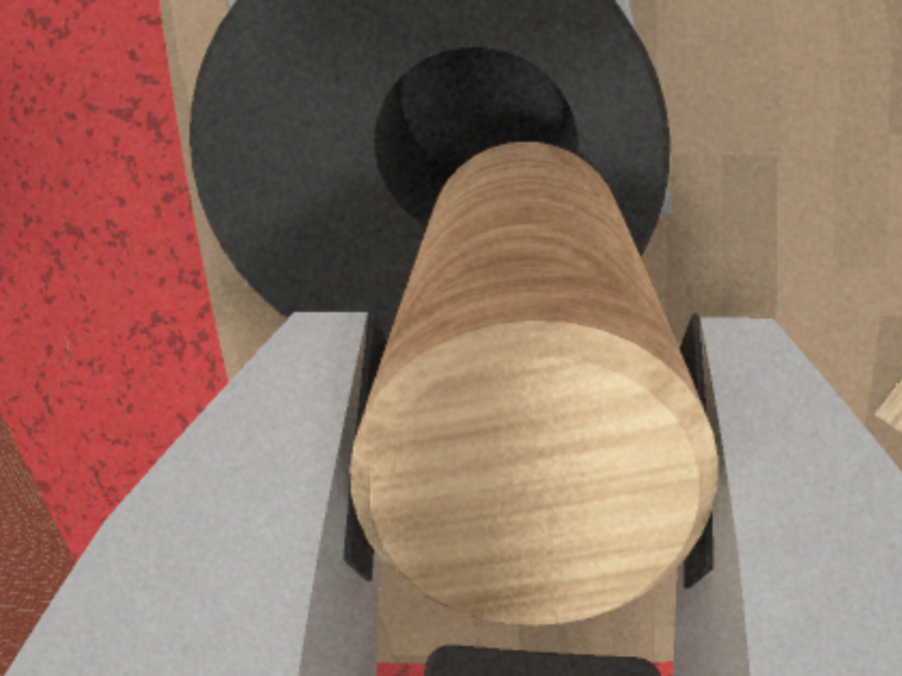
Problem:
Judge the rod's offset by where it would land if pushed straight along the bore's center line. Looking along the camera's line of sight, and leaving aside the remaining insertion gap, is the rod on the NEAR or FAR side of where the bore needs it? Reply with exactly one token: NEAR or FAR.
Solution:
FAR
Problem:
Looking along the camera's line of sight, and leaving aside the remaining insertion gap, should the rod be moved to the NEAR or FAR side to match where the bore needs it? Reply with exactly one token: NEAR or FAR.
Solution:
NEAR
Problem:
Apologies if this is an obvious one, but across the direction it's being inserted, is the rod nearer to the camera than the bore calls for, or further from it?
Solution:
further
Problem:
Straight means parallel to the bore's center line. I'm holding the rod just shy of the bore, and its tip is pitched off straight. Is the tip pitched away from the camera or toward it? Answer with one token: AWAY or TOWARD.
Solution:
AWAY
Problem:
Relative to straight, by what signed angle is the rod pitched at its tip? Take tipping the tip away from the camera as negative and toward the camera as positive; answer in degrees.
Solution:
-7.7°
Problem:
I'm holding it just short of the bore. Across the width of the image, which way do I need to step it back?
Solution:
To the left.
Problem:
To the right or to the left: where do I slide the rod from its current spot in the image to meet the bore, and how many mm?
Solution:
To the left, 9.7 mm
